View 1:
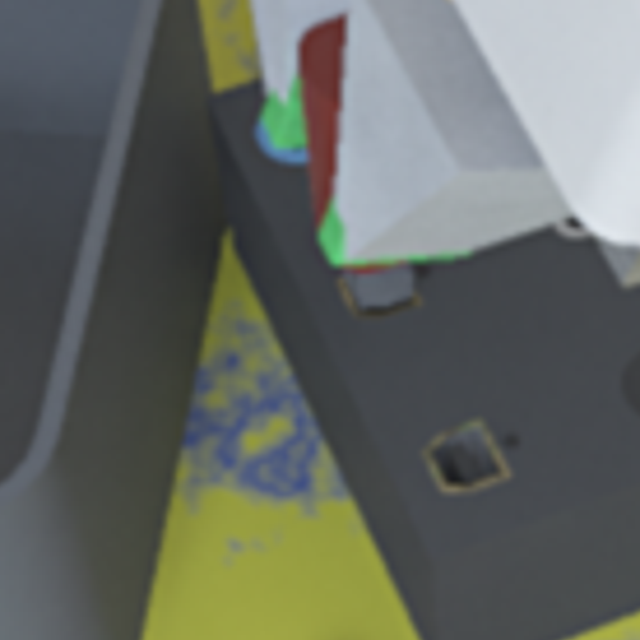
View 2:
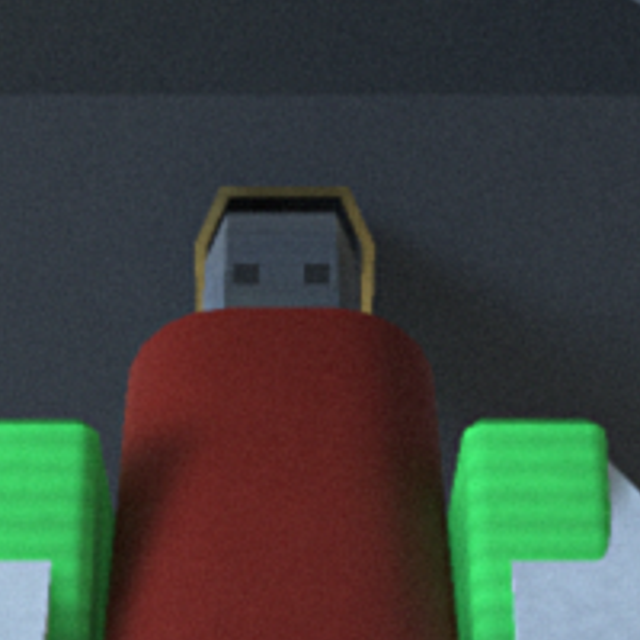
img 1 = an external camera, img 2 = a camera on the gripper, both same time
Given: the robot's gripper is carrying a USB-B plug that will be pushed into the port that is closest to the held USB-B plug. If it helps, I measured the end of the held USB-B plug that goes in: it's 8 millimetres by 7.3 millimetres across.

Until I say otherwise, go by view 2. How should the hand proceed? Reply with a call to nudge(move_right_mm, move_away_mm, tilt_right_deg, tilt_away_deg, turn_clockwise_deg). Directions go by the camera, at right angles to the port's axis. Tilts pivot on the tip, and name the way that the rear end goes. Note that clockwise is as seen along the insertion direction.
nudge(0.2, 0.1, 0, 0, 0)
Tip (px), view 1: (377, 284)
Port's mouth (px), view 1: (377, 288)
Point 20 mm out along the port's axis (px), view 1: (368, 193)
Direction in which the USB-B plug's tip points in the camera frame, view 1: [0.01, 0.50, 0.87]
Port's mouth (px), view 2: (284, 259)
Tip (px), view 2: (281, 271)
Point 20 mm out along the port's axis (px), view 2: (285, 508)
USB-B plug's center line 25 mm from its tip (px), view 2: (281, 602)
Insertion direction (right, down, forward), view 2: [0.00, -0.71, 0.70]
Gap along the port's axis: 1 mm
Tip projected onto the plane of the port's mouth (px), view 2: (281, 258)
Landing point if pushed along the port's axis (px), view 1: (377, 289)
